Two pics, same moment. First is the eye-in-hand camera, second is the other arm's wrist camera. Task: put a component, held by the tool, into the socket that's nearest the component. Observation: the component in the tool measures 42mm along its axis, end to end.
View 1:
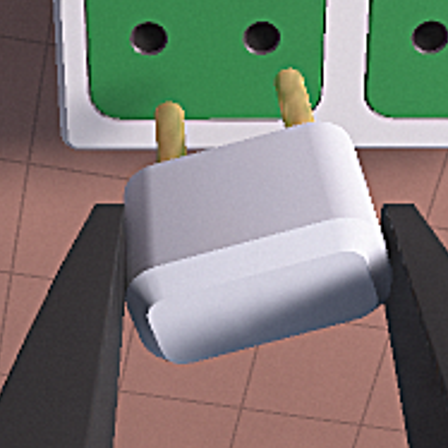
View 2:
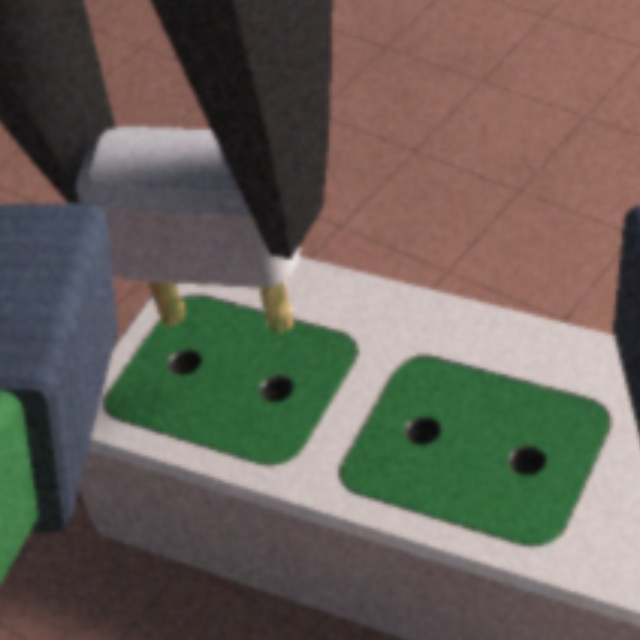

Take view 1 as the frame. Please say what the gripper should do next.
Swing the component's tail end 4° left and 6° to the near side, pivoting on its leading end. Roll it 16° clockwise, as seen from its tail end. Move the component 3.3 mm left and 1.1 mm to the near side. Then guide it straight in.
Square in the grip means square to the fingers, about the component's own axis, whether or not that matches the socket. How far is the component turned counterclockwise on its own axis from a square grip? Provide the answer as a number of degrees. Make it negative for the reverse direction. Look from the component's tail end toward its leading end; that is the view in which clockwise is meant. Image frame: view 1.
16
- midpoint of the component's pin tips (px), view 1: (228, 95)
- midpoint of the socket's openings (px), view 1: (205, 38)
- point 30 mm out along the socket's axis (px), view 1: (206, 137)
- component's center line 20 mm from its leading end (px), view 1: (242, 183)
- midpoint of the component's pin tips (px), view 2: (226, 320)
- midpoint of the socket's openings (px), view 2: (230, 375)
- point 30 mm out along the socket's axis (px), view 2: (197, 257)
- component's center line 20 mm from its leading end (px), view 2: (205, 247)
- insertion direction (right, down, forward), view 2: [0.12, 0.68, 0.72]
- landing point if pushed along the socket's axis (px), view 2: (244, 383)
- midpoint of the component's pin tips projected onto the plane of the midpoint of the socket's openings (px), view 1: (225, 43)
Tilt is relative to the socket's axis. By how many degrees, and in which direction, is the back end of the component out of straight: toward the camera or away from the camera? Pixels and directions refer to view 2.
7°, toward the camera
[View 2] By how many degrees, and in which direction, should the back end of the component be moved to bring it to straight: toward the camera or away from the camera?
7°, away from the camera
